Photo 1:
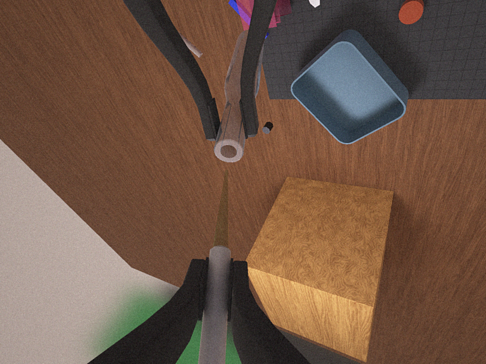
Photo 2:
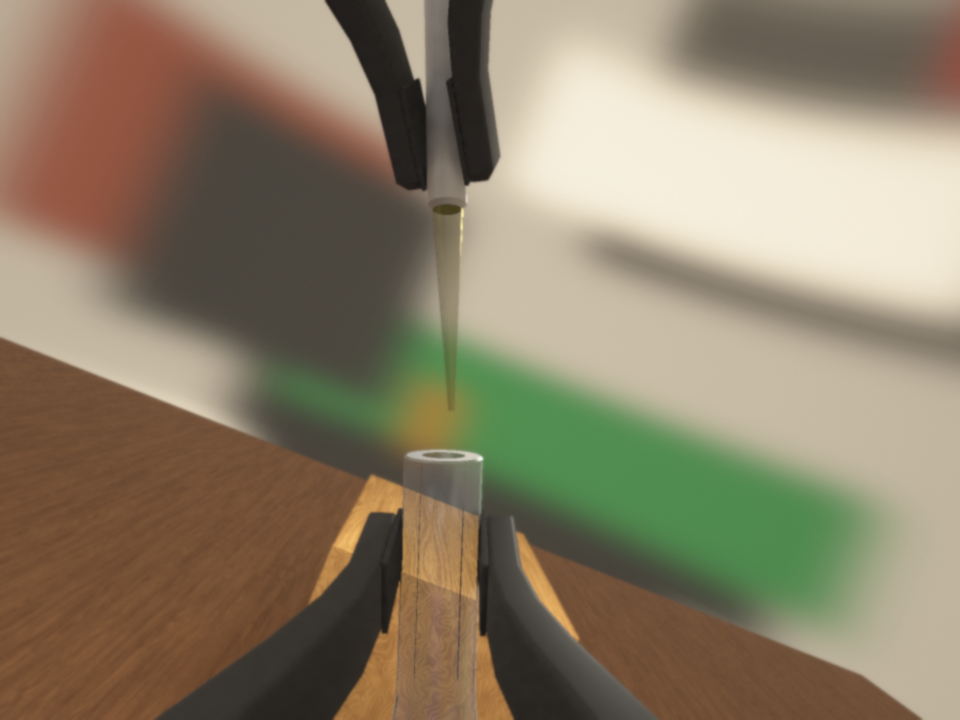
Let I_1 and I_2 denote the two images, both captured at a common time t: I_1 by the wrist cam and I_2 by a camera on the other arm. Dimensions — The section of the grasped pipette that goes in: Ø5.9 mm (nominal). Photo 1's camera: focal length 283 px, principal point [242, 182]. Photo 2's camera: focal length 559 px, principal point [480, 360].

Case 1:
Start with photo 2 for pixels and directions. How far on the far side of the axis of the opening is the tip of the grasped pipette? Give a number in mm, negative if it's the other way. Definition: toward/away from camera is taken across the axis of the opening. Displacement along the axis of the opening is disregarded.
+4.7

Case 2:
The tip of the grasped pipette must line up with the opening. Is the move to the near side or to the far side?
Near side

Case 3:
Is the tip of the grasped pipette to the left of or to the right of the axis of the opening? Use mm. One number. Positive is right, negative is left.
+1.2

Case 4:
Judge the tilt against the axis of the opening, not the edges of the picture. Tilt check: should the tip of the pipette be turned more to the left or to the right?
left

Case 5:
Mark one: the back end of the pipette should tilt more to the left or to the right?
right

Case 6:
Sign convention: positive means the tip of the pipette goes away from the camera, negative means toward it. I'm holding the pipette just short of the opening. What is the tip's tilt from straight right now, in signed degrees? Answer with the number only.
-5

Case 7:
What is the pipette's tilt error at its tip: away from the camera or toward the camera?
The tip is off by 5° toward the camera.

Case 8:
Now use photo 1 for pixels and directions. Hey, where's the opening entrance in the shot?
[228, 151]

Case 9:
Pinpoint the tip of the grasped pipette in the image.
[226, 170]

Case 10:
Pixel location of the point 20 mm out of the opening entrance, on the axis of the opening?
[222, 182]

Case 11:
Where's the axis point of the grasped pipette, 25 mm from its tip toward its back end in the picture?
[223, 217]

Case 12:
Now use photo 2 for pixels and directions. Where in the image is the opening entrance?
[443, 455]

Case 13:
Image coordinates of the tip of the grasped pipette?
[451, 410]

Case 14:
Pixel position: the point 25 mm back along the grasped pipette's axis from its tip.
[448, 279]

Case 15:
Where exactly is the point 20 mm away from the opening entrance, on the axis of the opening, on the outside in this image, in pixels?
[447, 342]

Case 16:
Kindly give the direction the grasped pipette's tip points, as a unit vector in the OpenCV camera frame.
[0.03, 0.99, -0.11]

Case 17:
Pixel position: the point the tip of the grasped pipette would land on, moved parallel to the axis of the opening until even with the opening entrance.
[450, 451]

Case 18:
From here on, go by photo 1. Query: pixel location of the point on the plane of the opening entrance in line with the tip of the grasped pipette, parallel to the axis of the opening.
[228, 159]

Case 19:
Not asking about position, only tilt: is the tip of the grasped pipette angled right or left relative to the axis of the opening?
Left

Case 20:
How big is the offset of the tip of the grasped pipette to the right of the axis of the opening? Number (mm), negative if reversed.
+0.8

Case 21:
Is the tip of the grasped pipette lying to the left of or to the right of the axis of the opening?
Right
